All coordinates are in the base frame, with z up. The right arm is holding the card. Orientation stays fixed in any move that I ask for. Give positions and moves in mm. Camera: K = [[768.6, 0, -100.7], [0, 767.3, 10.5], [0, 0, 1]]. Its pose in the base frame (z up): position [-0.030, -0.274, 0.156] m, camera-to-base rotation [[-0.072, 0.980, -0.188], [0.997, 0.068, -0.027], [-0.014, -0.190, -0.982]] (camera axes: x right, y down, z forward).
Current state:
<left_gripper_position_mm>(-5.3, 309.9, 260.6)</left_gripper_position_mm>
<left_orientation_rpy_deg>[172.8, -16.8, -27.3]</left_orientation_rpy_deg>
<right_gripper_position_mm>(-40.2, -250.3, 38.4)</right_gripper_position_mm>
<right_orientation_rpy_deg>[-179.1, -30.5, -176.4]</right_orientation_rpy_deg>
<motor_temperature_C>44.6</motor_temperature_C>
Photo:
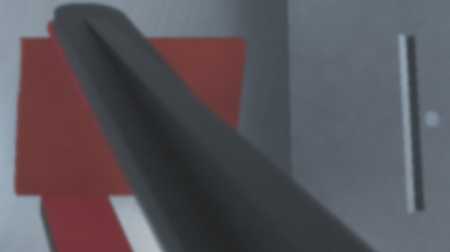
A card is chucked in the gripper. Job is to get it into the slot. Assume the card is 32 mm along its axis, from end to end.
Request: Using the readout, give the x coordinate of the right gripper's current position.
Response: -40.2
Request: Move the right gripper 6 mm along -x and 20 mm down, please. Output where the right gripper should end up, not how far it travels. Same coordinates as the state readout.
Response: (-46.2, -250.3, 18.4)
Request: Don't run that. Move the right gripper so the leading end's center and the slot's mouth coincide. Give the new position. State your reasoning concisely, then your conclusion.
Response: Now at (-40.2, -250.3, 38.4)
Move by (-0.9, 22.3, 4.8)
x: -40.2 - 0.9 = -41.1
y: -250.3 + 22.3 = -228.0
z: 38.4 + 4.8 = 43.2
=> (-41.1, -228.0, 43.2)
